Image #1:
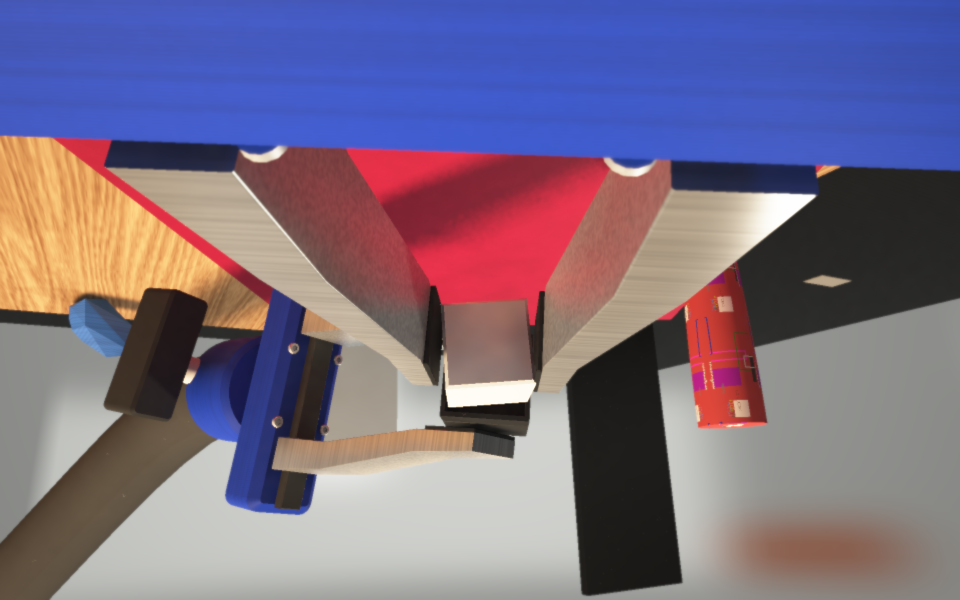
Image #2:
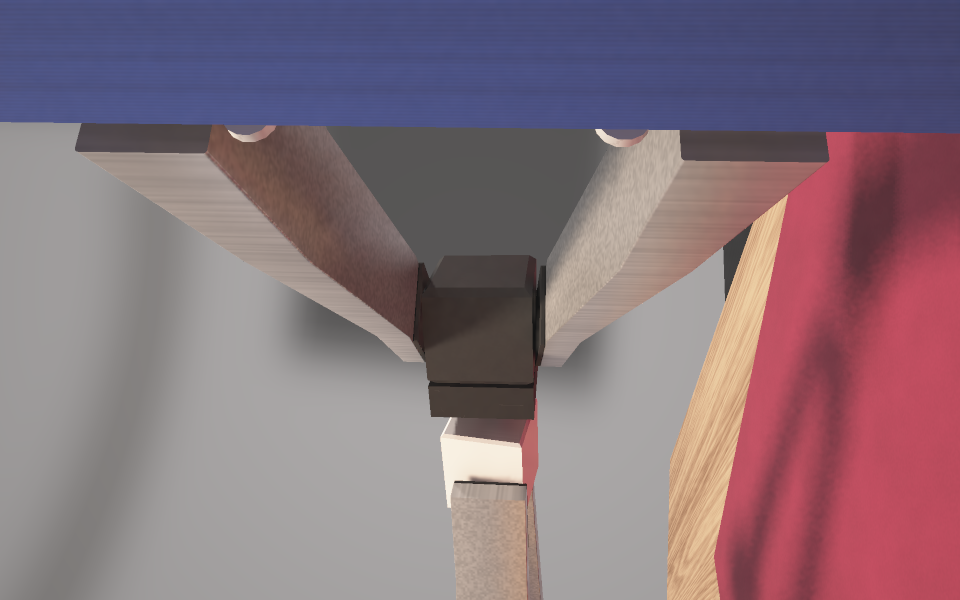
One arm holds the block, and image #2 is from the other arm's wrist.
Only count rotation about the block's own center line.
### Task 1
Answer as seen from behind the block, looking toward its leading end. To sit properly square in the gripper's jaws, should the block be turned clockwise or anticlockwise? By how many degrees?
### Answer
clockwise, 8°
